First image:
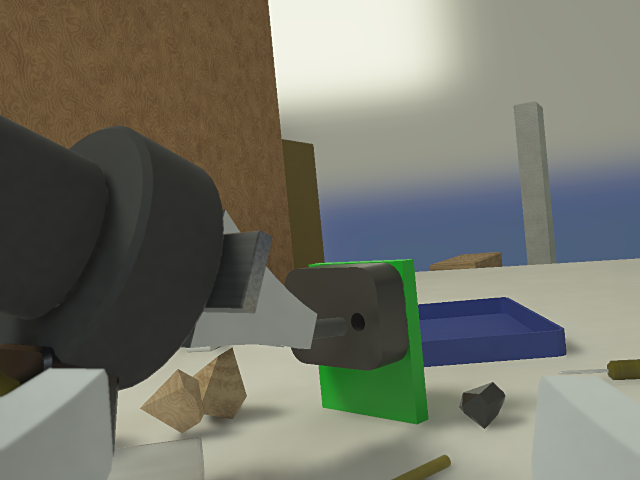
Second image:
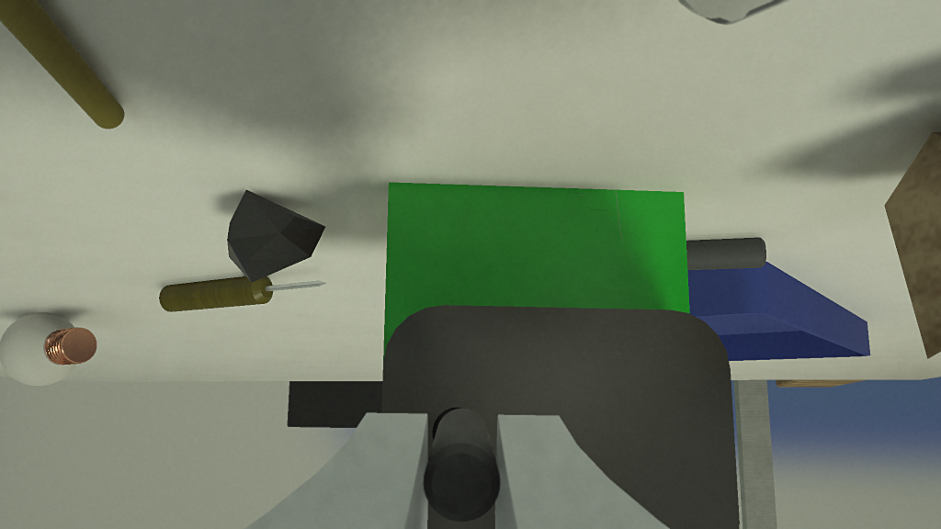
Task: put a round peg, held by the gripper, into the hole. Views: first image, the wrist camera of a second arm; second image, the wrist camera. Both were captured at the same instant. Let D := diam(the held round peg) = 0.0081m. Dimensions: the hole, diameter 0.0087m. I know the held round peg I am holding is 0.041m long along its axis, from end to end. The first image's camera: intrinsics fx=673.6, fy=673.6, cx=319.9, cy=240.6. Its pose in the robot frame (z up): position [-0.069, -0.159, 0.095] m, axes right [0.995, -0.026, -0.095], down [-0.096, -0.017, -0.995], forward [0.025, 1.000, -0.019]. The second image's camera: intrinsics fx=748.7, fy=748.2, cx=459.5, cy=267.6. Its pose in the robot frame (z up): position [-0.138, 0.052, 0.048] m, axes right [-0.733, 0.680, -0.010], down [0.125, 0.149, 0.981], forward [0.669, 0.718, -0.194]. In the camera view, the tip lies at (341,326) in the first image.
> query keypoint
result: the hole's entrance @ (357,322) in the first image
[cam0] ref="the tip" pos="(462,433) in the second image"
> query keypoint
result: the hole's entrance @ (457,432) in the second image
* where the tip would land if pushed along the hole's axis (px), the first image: (357,322)
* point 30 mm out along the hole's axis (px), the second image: (474,437)
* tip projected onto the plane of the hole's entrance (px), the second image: (457,432)
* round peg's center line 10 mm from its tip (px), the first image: (327,327)
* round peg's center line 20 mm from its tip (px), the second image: (462,453)
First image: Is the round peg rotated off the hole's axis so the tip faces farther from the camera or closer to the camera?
farther
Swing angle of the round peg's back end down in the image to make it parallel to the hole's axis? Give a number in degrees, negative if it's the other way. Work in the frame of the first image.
5
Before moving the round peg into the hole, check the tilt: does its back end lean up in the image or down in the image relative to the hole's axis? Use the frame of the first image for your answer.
up
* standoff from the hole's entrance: 11 mm
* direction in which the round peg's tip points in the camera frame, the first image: [0.66, 0.02, 0.75]
